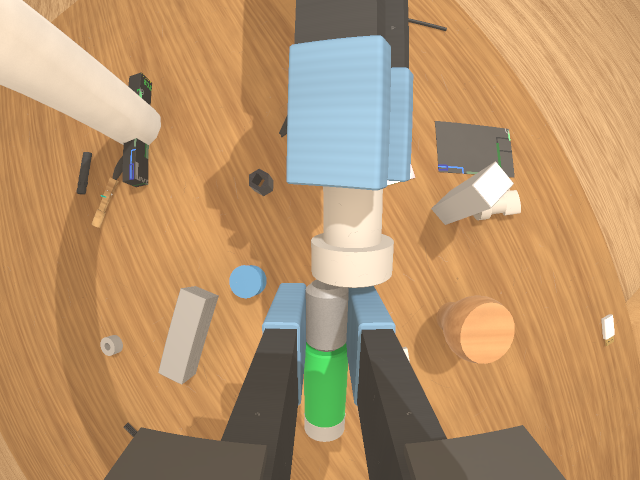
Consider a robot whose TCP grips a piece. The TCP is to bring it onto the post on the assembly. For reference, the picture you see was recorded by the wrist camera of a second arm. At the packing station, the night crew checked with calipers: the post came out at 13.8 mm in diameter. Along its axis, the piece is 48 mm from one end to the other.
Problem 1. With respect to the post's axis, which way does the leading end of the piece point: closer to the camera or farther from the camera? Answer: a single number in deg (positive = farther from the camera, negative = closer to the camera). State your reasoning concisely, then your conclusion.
Leading end at [351, 272]
20 mm back along its center line: [352, 208]
If it were straight, that would be at [354, 208]
The difference has a component of 0.0 px closer to the camera
At about 0.59 px/mm, that's 0.0 / 0.59 = 0.0 mm
Its rear end leans asin(0.0 / 20) = 0° that way
So: 0

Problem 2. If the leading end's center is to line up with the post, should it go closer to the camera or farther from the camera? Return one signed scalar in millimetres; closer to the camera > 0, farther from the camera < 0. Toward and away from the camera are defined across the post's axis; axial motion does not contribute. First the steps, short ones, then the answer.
Leading end at [351, 272], post at [327, 283]
Gap along the axis ≈ 4.4 mm
Pushed straight on, it lands at [351, 285]
Its miss has a component of 1.0 px closer to the camera
Scale that way ≈ 1.22 px/mm
Offset = 1.0 / 1.22 = 0.8 mm
So: -0.8

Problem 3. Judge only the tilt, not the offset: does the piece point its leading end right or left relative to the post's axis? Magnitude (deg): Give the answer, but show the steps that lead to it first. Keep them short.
Leading end at [351, 272]
20 mm back along its center line: [352, 208]
If it were straight, that would be at [354, 208]
The difference has a component of 1.2 px left
At about 3.38 px/mm, that's 1.2 / 3.38 = 0.4 mm
Its rear end leans asin(0.4 / 20) = 1° that way, so its leading end points right
So: Right, 1°
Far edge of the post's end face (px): [327, 278]
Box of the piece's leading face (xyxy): [312, 259, 391, 288]
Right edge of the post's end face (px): [342, 284]
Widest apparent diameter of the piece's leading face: 80 px
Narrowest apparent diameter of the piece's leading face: 29 px
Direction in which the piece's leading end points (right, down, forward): [0.01, 0.96, 0.26]
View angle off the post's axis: 67°
